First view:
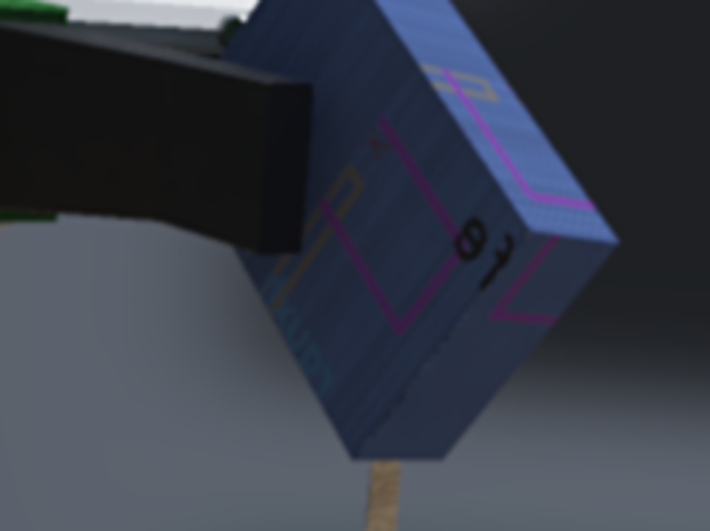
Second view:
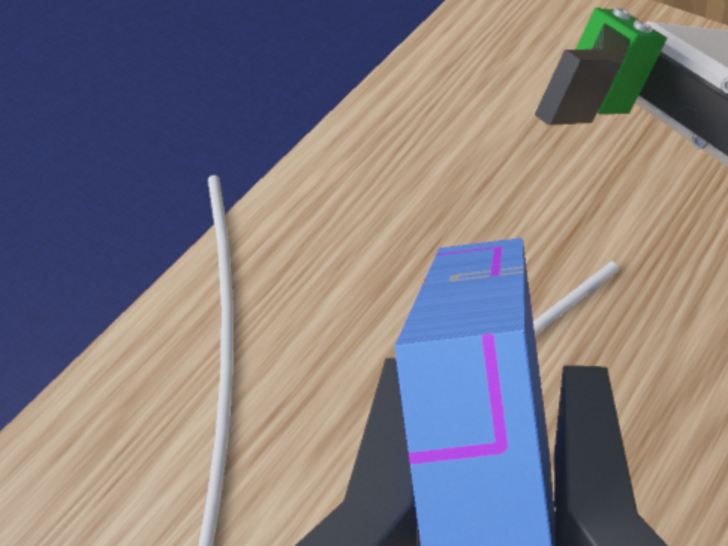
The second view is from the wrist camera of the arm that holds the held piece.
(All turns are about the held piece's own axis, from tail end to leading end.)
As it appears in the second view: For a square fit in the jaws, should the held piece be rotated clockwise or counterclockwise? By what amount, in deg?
10° clockwise

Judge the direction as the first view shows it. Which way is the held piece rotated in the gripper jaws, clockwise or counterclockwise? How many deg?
10° clockwise

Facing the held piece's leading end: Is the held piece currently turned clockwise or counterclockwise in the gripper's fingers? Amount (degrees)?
10° clockwise

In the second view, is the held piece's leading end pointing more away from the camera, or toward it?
away

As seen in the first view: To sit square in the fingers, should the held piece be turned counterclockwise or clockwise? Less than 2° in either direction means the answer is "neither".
counterclockwise
